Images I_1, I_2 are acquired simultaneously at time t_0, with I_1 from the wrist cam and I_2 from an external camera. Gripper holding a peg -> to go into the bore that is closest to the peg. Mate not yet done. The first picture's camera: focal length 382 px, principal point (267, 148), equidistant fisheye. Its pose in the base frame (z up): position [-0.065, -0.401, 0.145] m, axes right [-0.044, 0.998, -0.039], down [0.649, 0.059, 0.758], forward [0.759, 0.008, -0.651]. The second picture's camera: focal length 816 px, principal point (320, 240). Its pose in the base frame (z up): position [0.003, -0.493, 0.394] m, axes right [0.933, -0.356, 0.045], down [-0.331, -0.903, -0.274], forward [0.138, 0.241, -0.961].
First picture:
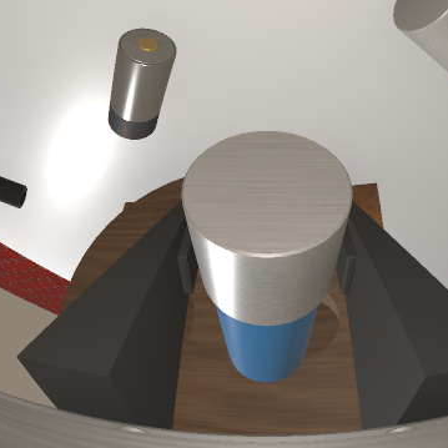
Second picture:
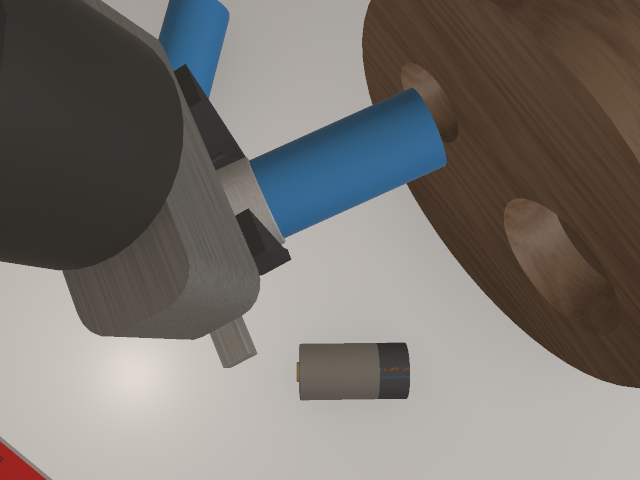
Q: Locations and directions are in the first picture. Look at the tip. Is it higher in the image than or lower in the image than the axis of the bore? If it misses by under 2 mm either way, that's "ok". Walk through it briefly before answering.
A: Tip at (267, 346), bore at (299, 320)
Gap along the axis ≈ 12.6 mm
Pushed straight in, it lands at (272, 351)
Its miss has a component of 29.6 px toward the bottom of the picture
Scale that way ≈ 2.1 px/mm
Offset = 29.6 / 2.1 = 14.1 mm
Answer: lower
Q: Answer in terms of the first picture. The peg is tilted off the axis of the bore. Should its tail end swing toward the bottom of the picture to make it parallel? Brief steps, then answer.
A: Tip at (267, 346)
50 mm back along its center line: (267, 293)
If it were straight, that would be at (233, 314)
The difference has a component of 20.6 px toward the top of the picture
At about 3.08 px/mm, that's 20.6 / 3.08 = 6.7 mm
Its tail end leans asin(6.7 / 50) = 8° that way, so its tip points toward the bottom of the picture
Answer: yes
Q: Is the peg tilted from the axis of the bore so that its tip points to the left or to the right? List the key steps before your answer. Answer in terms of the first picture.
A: Tip at (267, 346)
50 mm back along its center line: (267, 293)
If it were straight, that would be at (233, 314)
The difference has a component of 32.2 px to the right
At about 3.23 px/mm, that's 32.2 / 3.23 = 10.0 mm
Its tail end leans asin(10.0 / 50) = 12° that way, so its tip points to the left
Answer: left
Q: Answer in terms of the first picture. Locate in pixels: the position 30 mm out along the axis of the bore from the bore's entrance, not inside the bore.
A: (289, 301)
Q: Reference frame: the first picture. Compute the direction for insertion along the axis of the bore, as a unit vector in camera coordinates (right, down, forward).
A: [0.20, 0.64, 0.74]
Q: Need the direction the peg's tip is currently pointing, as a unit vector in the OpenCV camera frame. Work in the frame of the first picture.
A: [0.00, 0.75, 0.66]
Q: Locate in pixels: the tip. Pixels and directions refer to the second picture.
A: (427, 127)
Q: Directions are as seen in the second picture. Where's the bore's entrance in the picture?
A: (428, 103)
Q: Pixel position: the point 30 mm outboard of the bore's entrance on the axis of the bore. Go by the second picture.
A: (368, 142)
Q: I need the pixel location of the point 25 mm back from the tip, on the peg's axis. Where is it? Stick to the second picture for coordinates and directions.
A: (367, 154)
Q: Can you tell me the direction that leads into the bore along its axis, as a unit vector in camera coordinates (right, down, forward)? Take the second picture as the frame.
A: [0.82, -0.54, 0.19]
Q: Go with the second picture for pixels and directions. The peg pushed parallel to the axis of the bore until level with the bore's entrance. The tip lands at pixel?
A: (454, 110)
